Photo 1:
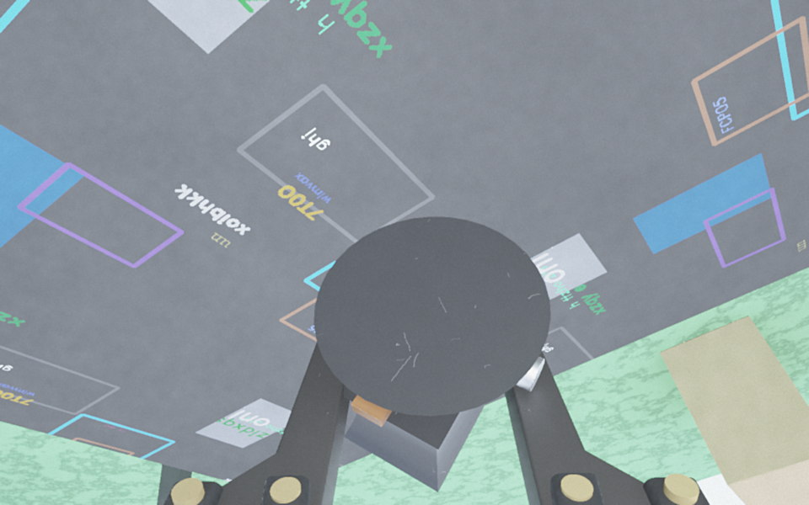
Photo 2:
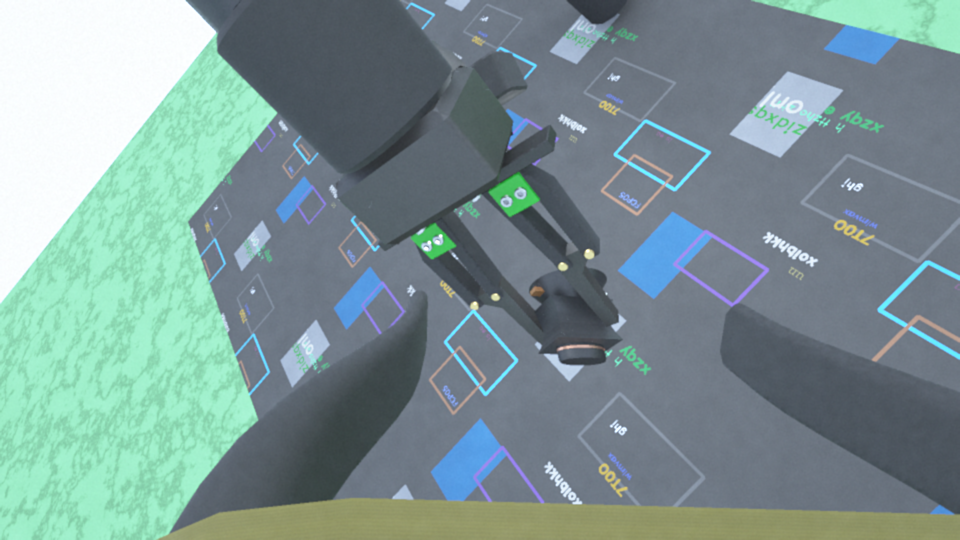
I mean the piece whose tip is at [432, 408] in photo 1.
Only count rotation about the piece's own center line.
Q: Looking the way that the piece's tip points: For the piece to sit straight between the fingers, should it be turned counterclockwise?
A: yes

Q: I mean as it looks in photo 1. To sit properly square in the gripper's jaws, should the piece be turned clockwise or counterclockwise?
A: counterclockwise

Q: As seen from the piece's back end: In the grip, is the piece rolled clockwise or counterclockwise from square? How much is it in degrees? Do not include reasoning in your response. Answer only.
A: 31° clockwise

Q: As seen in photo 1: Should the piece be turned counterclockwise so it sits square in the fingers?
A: yes
